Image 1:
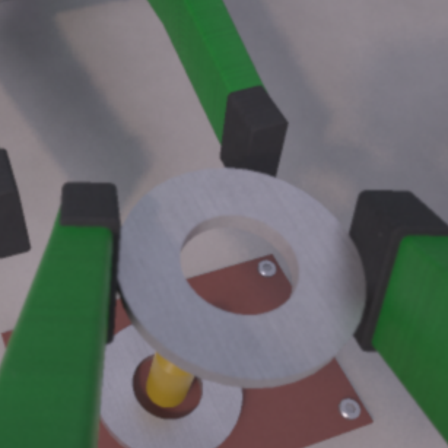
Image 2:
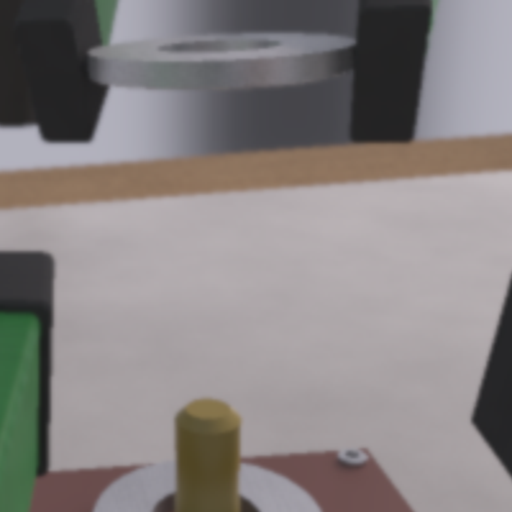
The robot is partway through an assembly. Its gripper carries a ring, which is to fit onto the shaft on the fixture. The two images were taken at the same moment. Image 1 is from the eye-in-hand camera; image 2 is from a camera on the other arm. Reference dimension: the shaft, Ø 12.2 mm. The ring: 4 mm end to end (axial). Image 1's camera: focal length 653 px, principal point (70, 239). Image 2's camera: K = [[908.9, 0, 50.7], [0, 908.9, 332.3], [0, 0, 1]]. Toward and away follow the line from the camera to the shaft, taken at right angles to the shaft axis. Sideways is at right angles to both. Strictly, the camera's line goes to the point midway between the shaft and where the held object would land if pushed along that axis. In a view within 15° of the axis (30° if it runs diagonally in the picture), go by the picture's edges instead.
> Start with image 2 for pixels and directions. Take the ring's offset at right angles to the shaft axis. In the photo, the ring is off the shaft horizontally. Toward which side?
The right side
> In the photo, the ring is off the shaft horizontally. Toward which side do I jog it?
The left side
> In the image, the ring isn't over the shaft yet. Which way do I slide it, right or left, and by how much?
Left, 1.0 mm
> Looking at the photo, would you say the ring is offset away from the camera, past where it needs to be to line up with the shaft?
Yes
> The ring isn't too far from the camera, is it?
Yes, it is.
